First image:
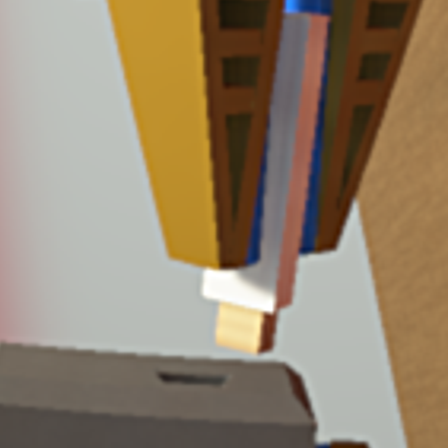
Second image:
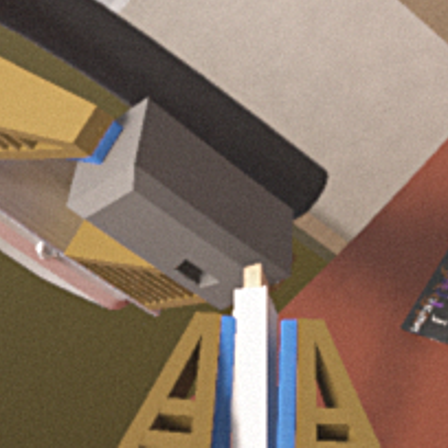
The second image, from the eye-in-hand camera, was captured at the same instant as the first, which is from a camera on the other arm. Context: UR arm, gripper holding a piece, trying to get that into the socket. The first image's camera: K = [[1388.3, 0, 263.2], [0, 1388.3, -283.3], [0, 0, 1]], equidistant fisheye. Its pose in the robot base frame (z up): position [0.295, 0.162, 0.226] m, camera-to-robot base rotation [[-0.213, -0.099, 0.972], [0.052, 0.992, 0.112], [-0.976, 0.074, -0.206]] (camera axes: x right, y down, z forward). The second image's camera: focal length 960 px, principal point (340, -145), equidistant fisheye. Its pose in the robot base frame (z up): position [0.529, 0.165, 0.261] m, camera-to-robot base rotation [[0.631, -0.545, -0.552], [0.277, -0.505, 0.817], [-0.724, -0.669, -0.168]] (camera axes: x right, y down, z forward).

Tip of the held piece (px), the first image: (241, 347)
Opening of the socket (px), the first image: (193, 378)
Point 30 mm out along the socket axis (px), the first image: (214, 70)
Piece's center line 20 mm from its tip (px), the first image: (265, 156)
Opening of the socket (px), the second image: (194, 274)
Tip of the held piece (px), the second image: (256, 275)
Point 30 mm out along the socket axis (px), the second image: (175, 447)
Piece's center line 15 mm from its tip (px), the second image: (256, 360)
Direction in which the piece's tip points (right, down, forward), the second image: [-0.05, -0.50, 0.86]
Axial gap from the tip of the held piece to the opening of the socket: 1.0 mm
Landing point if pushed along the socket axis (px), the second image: (257, 269)
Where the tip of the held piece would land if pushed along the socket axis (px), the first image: (240, 356)

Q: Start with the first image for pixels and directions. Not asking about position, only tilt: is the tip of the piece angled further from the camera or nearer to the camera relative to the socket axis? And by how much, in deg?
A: 0.1° nearer

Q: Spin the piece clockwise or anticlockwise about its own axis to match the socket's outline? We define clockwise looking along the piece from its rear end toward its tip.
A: Anticlockwise

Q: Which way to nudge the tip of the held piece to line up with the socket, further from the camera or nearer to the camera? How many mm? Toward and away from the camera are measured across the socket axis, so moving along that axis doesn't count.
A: 8.6 mm nearer

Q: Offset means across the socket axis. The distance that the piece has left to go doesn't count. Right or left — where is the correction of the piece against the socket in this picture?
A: Left

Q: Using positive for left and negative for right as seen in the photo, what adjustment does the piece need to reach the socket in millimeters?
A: +4.5 mm

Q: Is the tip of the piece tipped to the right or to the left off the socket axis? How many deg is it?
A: 3.1° left

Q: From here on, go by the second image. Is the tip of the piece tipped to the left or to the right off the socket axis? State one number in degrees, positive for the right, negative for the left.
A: -2.2

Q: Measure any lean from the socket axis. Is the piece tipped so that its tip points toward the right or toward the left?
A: Its tip points toward the left.
